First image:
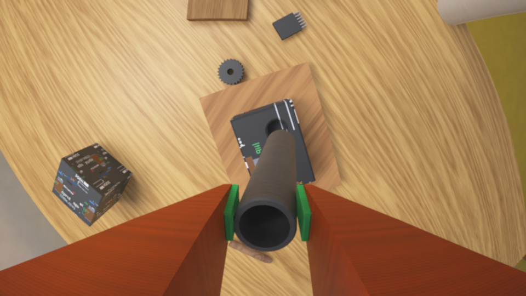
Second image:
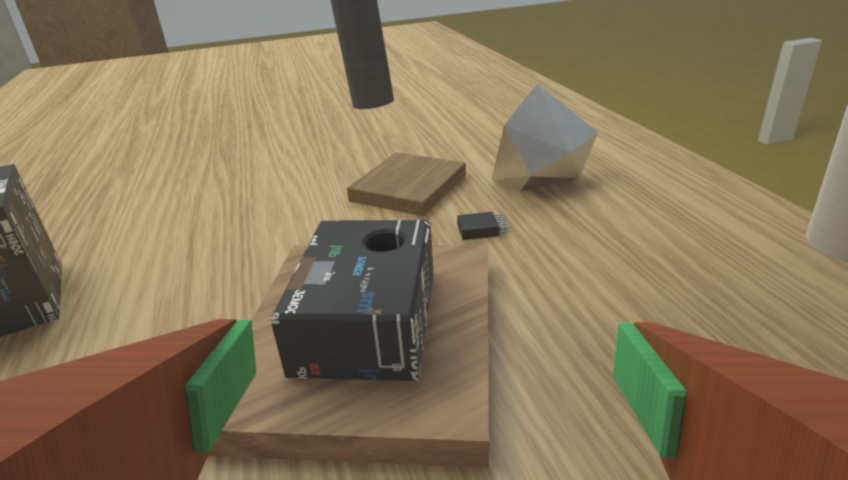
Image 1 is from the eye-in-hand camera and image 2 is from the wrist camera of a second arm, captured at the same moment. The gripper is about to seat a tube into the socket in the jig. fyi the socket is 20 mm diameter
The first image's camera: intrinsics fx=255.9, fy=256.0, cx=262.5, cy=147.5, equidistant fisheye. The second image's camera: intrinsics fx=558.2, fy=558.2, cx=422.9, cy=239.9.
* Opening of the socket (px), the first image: (277, 130)
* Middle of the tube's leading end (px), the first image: (280, 143)
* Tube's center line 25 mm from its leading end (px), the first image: (278, 154)
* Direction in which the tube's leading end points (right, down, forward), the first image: [0.11, -0.25, 0.96]
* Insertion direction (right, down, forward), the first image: [0.02, -0.25, 0.97]
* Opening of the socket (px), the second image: (384, 239)
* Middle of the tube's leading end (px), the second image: (373, 102)
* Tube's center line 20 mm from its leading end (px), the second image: (364, 57)
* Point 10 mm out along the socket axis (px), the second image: (382, 222)
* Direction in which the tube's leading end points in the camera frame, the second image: [0.15, 0.87, 0.48]
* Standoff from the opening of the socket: 70.0 mm
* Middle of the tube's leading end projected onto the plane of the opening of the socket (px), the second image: (387, 235)
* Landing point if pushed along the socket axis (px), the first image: (277, 125)
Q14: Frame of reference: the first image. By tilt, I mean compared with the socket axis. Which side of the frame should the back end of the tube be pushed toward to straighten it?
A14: Right
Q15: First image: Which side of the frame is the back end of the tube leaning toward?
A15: Left
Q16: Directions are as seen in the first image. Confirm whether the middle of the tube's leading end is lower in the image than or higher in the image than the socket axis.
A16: Higher
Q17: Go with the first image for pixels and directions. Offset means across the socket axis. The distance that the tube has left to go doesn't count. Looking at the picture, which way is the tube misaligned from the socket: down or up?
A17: Up
